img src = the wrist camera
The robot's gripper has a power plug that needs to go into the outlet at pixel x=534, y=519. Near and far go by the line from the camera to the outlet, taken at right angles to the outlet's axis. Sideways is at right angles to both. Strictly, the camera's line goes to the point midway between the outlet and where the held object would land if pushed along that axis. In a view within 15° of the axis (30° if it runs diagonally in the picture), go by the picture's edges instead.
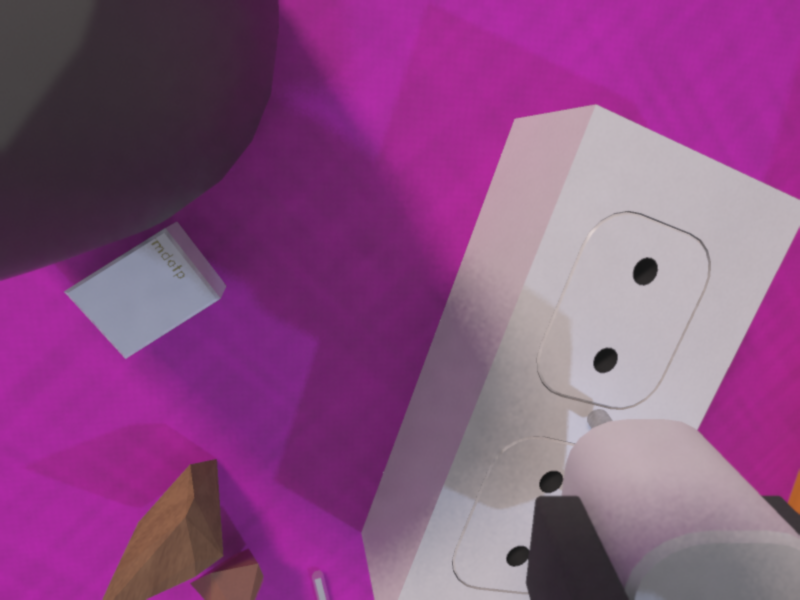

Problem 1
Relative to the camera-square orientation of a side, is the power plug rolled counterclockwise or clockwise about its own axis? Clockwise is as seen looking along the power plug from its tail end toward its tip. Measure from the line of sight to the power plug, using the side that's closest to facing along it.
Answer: Clockwise
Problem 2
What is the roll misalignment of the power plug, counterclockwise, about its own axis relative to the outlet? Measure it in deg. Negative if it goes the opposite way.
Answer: 19.8
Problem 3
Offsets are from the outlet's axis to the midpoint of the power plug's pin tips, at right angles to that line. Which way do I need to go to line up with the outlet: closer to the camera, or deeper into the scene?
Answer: Deeper into the scene.
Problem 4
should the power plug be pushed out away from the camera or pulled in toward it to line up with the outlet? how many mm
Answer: pushed out away from the camera, 5 mm
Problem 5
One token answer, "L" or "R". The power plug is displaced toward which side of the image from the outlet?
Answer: R
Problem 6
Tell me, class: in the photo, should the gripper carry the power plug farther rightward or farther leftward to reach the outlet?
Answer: It should carry it farther leftward.
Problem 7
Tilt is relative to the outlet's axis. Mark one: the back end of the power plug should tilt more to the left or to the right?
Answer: right
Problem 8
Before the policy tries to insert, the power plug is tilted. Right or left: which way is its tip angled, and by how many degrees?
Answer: Right, 12.1 degrees
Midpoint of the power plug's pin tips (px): [590, 456]
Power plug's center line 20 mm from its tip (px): [633, 530]
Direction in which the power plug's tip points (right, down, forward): [0.00, -0.34, 0.94]
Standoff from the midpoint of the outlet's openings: 1 mm
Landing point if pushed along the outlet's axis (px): [587, 453]
